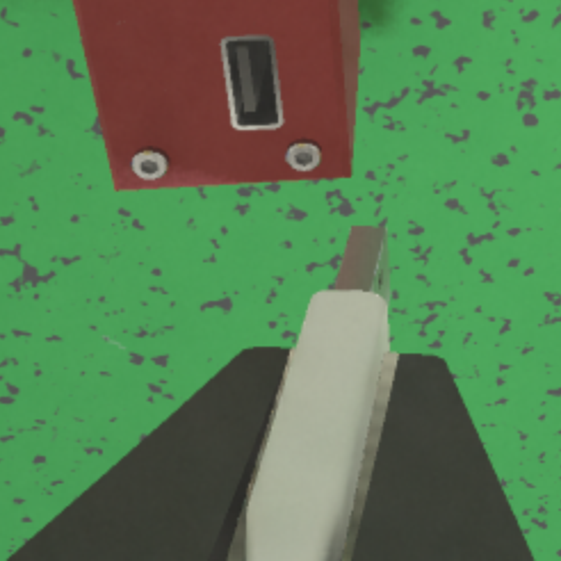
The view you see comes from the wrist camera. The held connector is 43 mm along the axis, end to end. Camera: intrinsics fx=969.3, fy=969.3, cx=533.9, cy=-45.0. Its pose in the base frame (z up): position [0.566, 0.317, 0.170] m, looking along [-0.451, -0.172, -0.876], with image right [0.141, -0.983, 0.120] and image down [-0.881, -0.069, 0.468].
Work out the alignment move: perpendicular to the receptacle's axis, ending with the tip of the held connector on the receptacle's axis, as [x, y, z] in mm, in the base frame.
[21.6, 15.7, 0.0]

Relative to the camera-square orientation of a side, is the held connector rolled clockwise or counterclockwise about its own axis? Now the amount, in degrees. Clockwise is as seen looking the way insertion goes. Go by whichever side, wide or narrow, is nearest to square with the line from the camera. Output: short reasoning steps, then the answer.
Across its tip, its midline runs from (354, 259) to (389, 261)
Square to the camera, that would run from (354, 256) to (388, 263)
So it's rolled about 13° counterclockwise
=> Counterclockwise, 13°

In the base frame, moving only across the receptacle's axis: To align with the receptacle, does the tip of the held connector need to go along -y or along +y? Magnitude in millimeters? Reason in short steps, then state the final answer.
Move right ≈ -16.8 mm, along [-0.05, -1.00, 0.00]
Move farther from the camera ≈ -20.7 mm, along [-1.00, 0.05, 0.00]
y: -16.8 × -1.0 + -20.7 × 0.05 = 15.8 mm
=> +y, 15.8 mm

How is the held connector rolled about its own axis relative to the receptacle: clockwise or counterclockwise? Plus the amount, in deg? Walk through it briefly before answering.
Across its tip, its midline runs from (354, 259) to (389, 261)
Matched to the receptacle, that would run from (354, 259) to (389, 261)
So it's rolled about 0°
=> 0°

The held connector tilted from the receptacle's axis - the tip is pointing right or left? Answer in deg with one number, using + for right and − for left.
9

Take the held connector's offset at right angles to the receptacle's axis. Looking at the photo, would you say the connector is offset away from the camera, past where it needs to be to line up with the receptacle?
Yes

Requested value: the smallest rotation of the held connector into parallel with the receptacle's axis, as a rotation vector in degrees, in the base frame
[9, 1, 0]
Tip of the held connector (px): (371, 260)
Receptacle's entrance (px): (252, 83)
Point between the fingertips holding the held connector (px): (346, 360)
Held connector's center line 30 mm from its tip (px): (317, 484)
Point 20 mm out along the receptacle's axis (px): (226, 197)
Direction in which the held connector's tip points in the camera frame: [0.03, -0.47, 0.88]
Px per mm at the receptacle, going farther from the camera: 6.8
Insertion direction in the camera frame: [-0.12, -0.47, 0.88]
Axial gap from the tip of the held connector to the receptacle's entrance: 6.9 mm
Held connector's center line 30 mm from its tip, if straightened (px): (363, 483)
